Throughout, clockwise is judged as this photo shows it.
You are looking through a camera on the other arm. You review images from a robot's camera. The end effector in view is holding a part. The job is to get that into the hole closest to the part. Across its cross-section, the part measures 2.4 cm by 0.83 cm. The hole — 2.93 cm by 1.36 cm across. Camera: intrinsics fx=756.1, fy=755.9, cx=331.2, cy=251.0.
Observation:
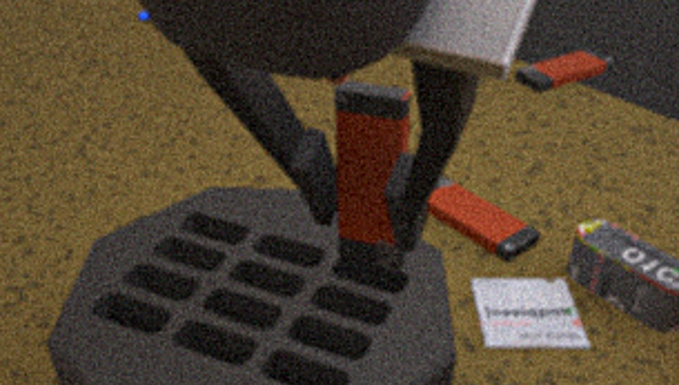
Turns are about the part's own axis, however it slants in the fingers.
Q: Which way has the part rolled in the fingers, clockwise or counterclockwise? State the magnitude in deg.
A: 0°
